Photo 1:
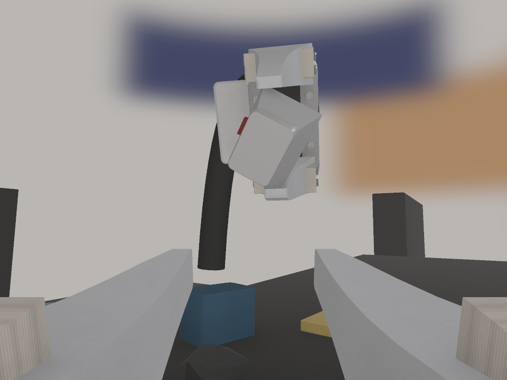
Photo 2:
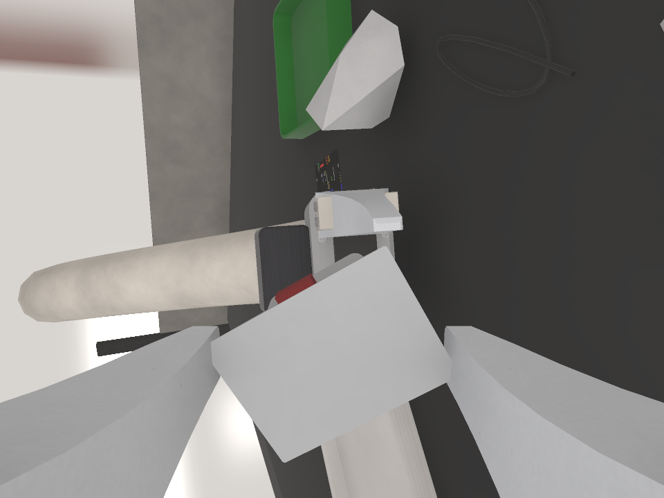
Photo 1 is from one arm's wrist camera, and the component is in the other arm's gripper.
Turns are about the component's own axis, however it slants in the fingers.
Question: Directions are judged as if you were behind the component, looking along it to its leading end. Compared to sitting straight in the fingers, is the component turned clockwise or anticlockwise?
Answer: anticlockwise

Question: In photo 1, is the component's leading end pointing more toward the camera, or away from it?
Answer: toward
